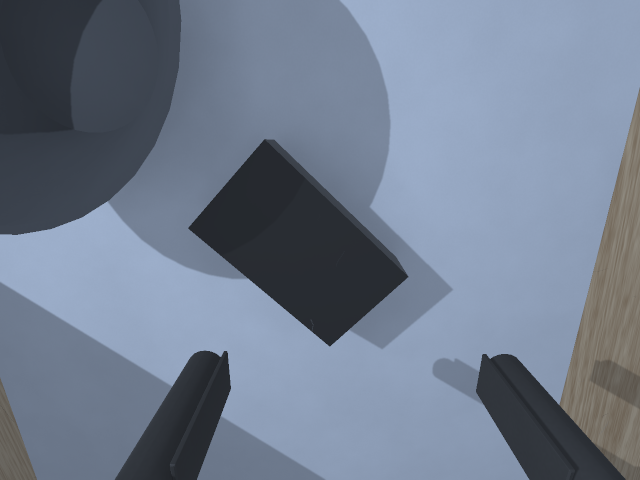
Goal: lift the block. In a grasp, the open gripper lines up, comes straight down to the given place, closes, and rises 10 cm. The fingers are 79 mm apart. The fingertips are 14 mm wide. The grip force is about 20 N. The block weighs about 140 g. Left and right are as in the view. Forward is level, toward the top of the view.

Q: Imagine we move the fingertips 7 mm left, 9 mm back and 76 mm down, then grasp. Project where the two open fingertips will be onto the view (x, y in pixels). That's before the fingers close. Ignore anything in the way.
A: (256, 290) and (399, 291)

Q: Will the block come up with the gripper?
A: No
